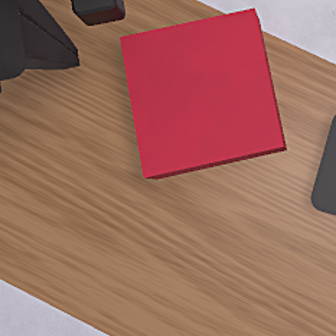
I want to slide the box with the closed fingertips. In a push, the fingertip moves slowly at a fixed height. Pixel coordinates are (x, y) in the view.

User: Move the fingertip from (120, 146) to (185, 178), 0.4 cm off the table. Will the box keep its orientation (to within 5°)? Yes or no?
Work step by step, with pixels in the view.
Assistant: In the view, it goes mostly right.
The center of mass is at (205, 94). Projected to the push's height, it's at (208, 97).
The push's line passes below the center of mass.
Pushing right, below the center of mass, turns it counterclockwise.
Answer: No
